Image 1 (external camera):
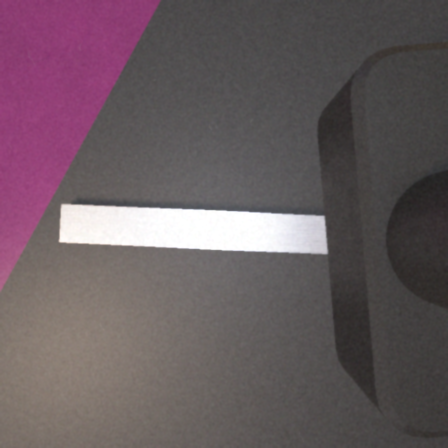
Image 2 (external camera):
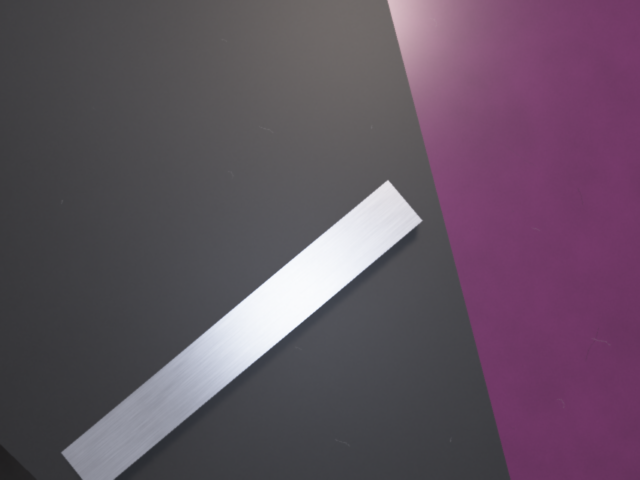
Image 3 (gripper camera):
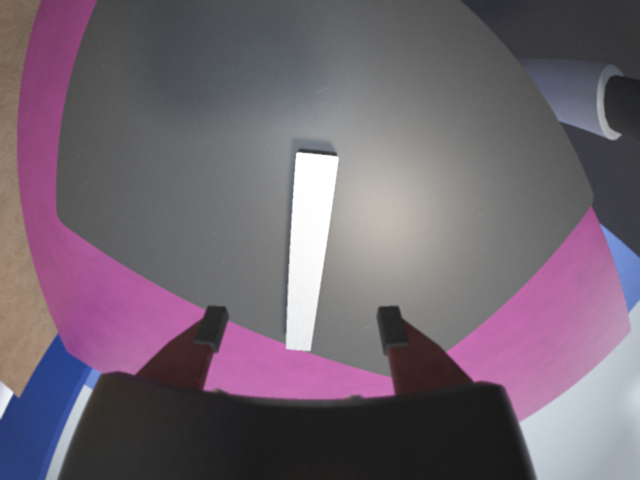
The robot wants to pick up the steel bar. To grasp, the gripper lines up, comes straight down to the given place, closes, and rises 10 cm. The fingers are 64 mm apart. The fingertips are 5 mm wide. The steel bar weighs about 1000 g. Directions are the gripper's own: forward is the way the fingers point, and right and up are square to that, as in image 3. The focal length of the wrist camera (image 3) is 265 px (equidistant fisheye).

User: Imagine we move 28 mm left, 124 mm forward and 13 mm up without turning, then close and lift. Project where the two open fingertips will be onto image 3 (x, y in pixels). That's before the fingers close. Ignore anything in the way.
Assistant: [237, 185] and [315, 182]

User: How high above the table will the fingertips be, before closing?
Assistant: 12 mm

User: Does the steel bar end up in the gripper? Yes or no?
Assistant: No
